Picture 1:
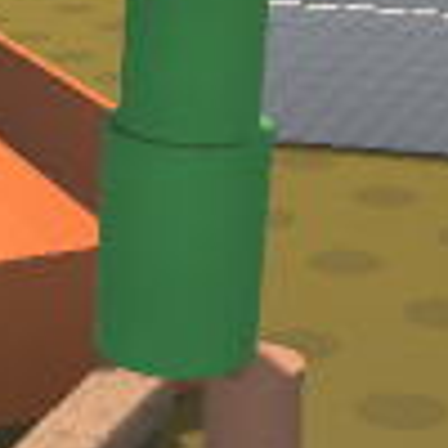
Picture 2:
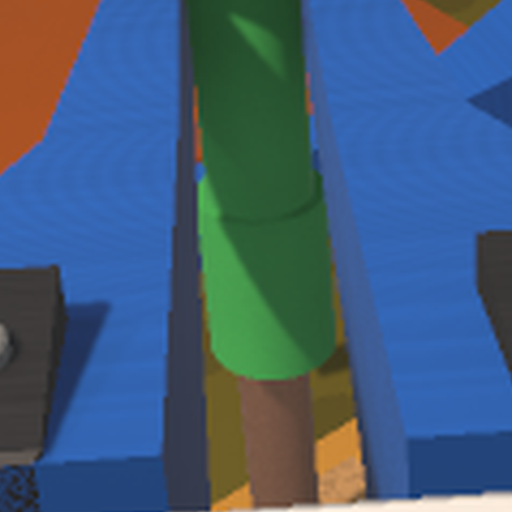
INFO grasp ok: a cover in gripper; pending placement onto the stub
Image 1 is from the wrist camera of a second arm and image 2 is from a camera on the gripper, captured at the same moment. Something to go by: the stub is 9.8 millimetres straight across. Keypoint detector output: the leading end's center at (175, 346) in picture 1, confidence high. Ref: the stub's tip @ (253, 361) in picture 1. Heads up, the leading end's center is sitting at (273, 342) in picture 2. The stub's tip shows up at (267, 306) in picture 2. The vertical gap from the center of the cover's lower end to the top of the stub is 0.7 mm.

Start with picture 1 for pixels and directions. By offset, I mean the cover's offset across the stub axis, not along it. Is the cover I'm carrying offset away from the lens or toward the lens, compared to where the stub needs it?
It's offset away from the lens.
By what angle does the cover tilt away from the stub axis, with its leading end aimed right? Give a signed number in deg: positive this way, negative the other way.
-4
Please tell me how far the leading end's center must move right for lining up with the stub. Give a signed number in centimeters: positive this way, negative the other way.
0.77
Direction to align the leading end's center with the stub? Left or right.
right
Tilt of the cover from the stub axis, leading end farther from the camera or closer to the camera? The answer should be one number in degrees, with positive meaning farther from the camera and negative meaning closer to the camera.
1
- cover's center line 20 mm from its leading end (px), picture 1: (187, 153)
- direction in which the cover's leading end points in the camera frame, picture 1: [-0.06, 0.86, 0.51]
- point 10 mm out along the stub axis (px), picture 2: (261, 246)
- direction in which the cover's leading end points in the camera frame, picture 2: [0.11, 0.91, 0.40]
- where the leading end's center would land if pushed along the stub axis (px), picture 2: (274, 346)
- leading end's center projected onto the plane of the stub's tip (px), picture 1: (175, 353)
